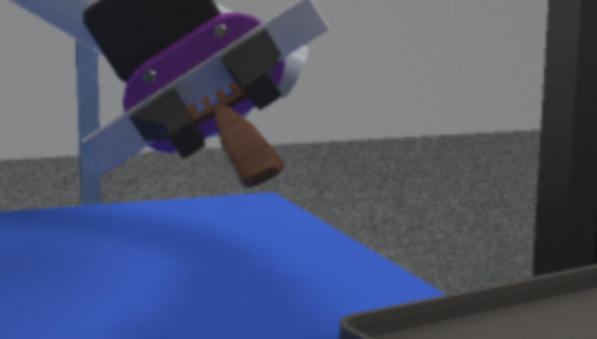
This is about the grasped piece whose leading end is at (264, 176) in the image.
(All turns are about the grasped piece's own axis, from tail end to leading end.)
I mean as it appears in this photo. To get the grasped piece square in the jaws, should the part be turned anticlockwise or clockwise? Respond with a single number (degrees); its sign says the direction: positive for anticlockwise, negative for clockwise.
5

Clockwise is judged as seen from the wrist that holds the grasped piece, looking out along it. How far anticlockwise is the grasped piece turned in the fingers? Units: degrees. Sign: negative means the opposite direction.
5

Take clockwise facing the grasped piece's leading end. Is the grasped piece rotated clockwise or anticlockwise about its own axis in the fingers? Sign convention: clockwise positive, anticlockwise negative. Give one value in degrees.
5

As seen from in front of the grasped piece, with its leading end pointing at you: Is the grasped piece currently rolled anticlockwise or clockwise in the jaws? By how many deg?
5° clockwise
